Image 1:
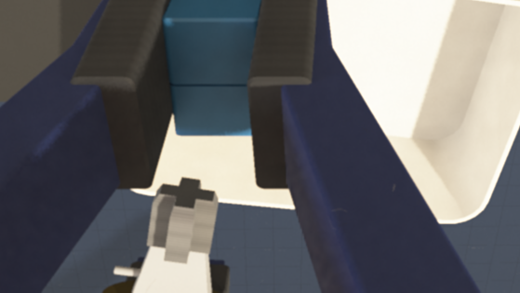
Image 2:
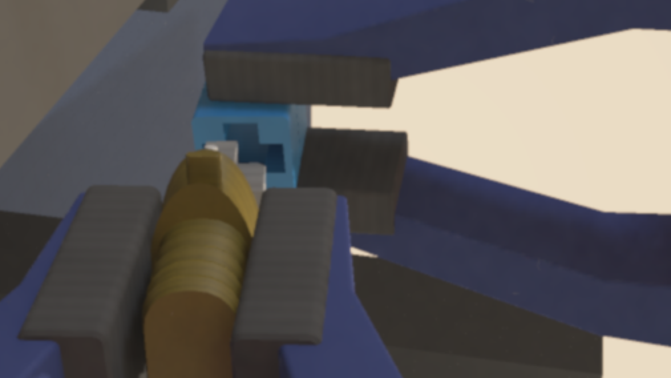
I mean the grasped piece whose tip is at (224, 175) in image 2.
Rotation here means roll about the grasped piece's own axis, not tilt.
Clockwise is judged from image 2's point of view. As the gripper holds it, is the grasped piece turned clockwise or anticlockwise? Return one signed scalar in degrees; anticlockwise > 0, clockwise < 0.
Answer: 0

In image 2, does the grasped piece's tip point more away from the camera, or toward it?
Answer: away

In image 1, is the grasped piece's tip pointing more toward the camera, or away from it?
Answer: toward
